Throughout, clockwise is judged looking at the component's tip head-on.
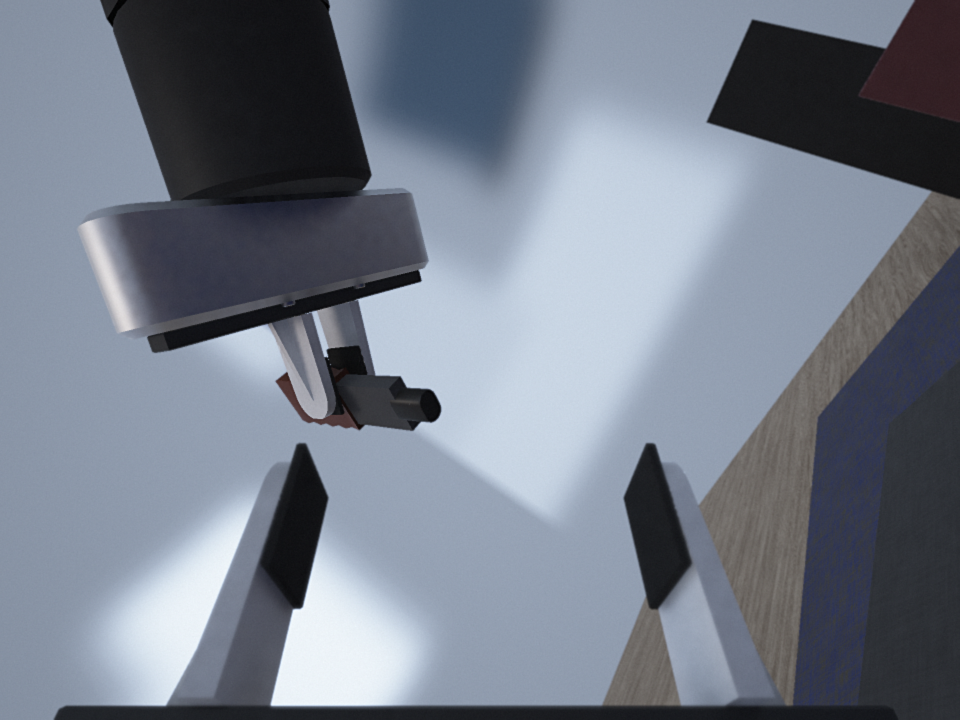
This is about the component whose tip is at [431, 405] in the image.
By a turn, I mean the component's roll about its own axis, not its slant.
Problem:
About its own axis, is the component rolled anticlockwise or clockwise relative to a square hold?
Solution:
anticlockwise
